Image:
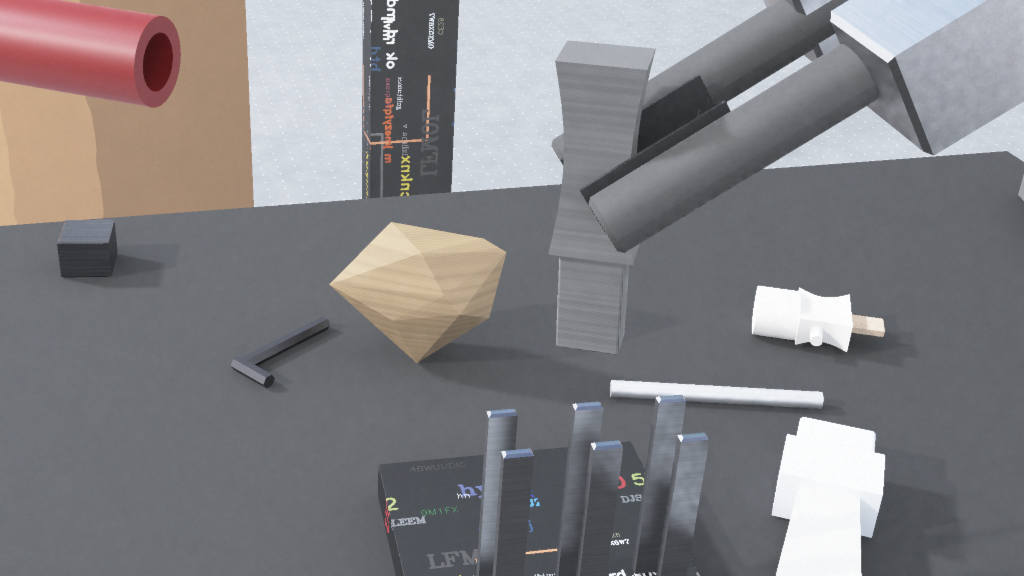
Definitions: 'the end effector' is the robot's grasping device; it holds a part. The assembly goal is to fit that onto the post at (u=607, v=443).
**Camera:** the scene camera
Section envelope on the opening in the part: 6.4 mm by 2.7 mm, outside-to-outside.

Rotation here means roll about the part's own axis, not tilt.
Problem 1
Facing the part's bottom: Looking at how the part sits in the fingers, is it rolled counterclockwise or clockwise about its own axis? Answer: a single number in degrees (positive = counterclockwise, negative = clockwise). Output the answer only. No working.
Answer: 26

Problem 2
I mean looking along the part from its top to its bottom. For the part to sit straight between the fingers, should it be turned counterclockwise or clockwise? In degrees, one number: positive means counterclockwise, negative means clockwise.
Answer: 26
